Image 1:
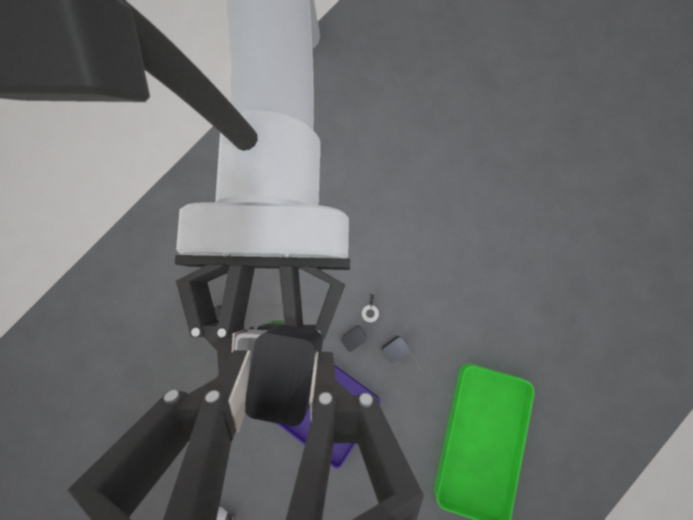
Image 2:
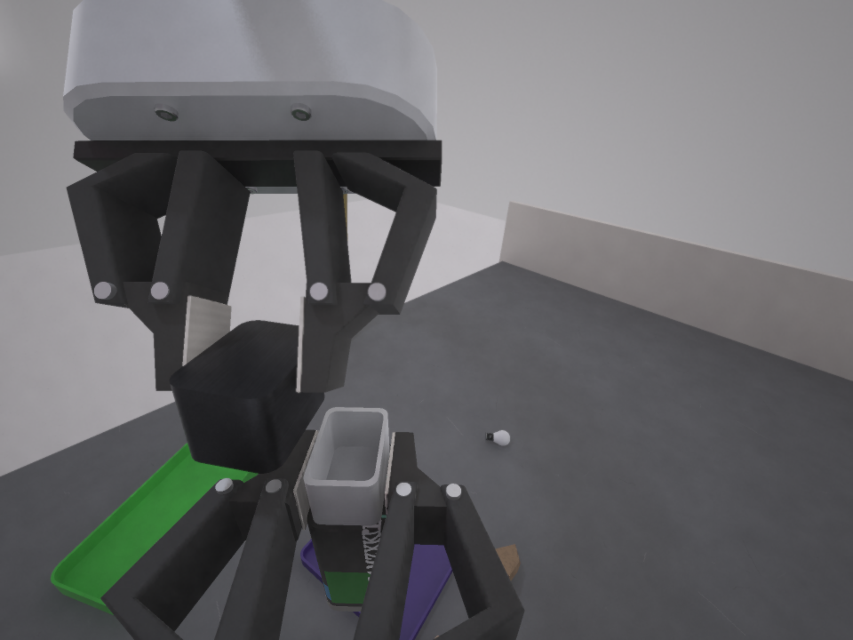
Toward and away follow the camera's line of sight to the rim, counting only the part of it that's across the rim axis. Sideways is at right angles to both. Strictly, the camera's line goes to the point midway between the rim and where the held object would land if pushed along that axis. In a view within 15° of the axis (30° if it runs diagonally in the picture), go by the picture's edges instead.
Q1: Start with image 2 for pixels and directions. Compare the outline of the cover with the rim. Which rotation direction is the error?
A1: Clockwise
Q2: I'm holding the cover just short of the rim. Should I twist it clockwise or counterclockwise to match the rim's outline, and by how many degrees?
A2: Counterclockwise, 8 degrees.
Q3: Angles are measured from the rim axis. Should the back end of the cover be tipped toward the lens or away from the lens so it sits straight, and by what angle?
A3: Toward the lens, 2°
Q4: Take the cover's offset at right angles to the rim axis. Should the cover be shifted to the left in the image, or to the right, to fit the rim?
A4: It should be shifted to the right.
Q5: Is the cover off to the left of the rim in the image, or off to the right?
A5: It's off to the left.
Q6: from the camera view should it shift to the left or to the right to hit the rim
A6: to the right
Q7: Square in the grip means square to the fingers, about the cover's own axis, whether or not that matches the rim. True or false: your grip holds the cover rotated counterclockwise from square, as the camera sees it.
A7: False
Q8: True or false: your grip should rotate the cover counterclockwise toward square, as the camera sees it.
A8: True
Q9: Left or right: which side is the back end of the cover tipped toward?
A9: Right
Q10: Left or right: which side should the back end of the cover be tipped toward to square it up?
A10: Left
